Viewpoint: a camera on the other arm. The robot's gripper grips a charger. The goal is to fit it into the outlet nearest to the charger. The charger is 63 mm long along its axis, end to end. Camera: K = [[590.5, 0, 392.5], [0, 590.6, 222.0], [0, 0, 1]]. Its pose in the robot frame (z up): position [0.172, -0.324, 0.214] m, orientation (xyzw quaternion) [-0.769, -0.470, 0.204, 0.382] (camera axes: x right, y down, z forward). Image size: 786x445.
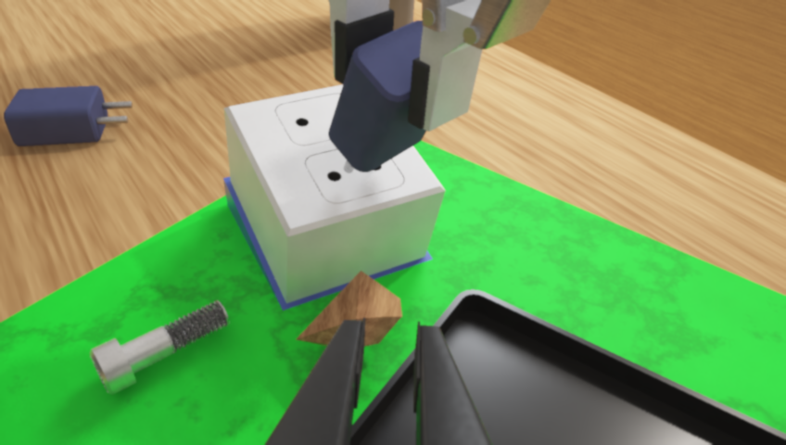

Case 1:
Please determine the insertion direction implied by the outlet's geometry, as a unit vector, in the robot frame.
[-0.21, 0.00, -0.98]
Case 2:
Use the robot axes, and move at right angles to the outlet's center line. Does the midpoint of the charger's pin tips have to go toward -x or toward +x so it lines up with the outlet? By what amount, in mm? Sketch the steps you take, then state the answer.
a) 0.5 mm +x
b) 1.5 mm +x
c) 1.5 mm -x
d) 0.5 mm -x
Move to the right ≈ -3.8 mm, along [0.50, 0.86, -0.11]
Move away from the viewer ≈ -0.5 mm, along [-0.84, 0.52, 0.18]
x: -3.8 × 0.5 + -0.5 × -0.84 = -1.5 mm
Answer: c
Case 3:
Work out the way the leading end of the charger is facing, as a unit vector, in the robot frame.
[-0.46, -0.01, -0.89]
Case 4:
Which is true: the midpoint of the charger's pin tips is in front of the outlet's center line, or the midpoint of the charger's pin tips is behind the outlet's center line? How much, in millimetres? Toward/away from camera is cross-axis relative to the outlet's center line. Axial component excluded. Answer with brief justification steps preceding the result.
Leading end at (365, 159), outlet at (354, 170)
Gap along the axis ≈ 7.3 mm
Pushed straight in, it lands at (363, 171)
Its miss has a component of 0.8 px away from the viewer
Scale that way ≈ 1.66 px/mm
Offset = 0.8 / 1.66 = 0.5 mm
Answer: Behind, 0.5 mm
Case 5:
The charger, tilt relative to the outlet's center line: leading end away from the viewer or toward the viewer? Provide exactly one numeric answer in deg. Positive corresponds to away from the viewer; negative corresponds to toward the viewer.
+13
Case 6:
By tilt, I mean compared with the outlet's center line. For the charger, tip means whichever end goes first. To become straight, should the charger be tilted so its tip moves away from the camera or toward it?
It should be tilted so its tip moves toward the camera.
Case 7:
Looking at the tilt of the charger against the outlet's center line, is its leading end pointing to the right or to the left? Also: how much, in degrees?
Left, 9 deg
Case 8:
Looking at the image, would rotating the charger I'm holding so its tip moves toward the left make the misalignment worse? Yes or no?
Yes
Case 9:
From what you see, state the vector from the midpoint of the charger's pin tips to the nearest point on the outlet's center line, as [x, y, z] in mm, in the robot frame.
[-1.5, -3.5, 0.3]
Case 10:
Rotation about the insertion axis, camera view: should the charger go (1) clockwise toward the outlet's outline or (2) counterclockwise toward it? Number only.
1
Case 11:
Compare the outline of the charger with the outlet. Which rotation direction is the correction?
Clockwise
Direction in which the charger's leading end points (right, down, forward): [-0.27, 0.43, 0.86]
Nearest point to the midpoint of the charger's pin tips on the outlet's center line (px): (356, 158)
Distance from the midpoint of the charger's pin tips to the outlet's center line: 3.8 mm
